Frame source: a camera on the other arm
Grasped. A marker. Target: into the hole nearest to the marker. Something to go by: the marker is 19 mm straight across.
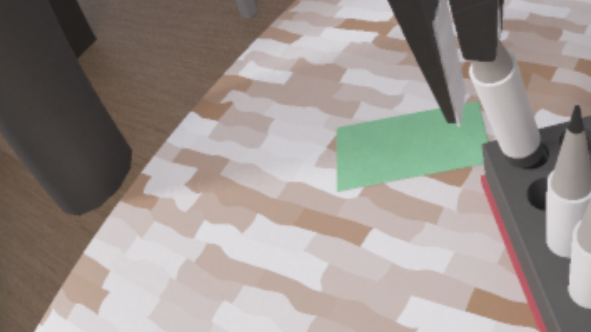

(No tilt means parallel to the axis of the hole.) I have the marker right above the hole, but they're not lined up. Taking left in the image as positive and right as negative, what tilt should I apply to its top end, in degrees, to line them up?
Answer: -10.2°

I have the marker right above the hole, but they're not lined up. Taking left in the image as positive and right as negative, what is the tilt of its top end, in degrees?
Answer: 10.2°

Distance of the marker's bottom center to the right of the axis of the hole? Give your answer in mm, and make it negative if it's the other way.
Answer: -2.3

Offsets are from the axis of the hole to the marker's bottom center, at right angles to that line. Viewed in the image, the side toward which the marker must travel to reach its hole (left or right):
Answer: Right

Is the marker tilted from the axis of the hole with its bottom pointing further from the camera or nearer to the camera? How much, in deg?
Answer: further, 9.3 degrees
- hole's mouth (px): [529, 154]
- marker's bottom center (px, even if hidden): [524, 151]
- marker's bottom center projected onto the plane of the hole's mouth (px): [524, 157]
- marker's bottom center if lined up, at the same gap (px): [529, 148]
